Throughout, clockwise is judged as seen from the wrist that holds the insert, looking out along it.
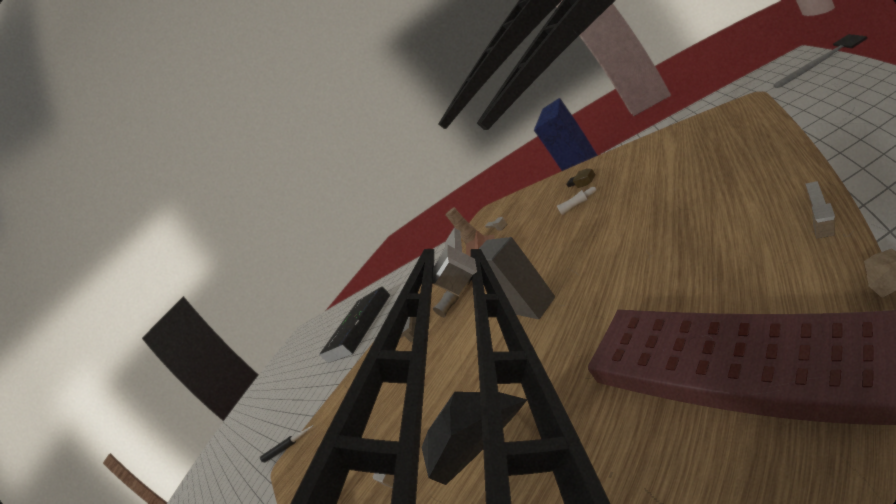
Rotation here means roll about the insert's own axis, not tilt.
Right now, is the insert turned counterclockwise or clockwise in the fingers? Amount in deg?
clockwise, 30°
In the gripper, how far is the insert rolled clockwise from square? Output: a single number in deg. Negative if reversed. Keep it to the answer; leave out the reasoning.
30
